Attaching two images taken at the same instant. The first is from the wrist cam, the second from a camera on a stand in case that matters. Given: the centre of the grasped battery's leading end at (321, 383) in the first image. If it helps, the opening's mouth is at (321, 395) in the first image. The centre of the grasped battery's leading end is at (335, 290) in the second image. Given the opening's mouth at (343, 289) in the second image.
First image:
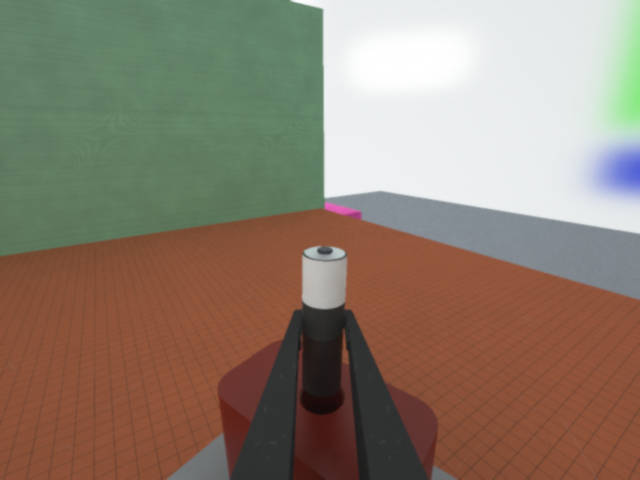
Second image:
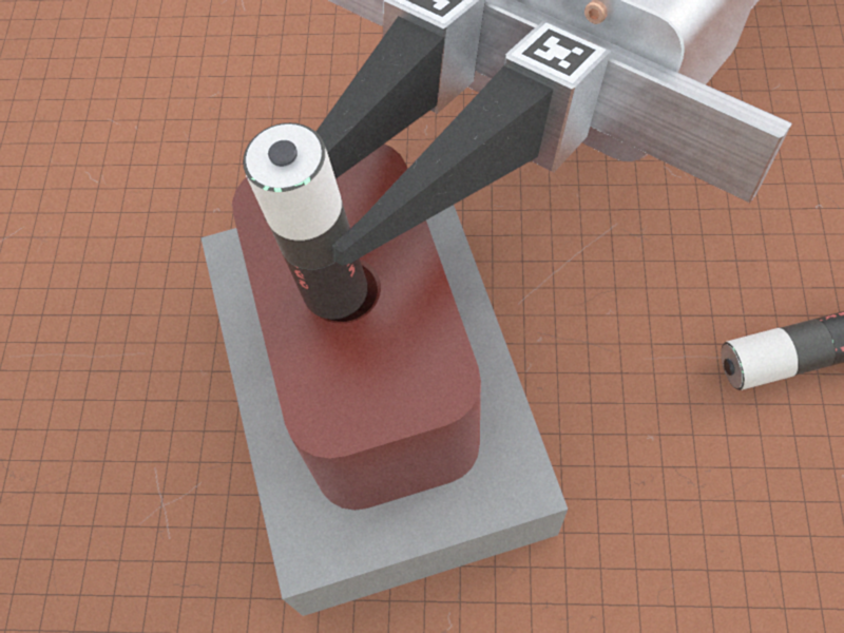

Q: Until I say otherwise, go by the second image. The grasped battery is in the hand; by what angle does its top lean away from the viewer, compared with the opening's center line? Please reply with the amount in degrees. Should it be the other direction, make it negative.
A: 1
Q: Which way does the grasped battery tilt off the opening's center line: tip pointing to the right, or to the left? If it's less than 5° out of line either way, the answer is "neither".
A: neither
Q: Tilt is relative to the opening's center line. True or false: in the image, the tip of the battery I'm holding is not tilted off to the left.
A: True
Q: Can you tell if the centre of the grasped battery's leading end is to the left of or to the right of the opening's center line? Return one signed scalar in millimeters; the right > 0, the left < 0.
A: -2
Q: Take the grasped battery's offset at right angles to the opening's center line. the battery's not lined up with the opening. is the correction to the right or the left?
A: to the right
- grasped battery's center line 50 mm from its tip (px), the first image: (324, 252)
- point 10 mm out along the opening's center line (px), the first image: (321, 372)
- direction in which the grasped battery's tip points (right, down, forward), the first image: [-0.02, 0.96, 0.28]
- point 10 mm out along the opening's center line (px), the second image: (337, 267)
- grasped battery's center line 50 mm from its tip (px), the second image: (283, 155)
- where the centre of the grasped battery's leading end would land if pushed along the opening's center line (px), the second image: (337, 297)
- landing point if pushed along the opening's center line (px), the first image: (321, 390)
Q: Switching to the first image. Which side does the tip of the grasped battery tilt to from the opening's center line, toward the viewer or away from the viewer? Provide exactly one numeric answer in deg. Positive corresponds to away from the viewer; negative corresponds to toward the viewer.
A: -1
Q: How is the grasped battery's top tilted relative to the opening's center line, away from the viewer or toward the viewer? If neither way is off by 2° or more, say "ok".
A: ok
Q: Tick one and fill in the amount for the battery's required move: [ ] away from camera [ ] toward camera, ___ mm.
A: Toward camera, 2 mm
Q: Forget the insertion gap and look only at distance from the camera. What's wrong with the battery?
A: Too far from the camera.
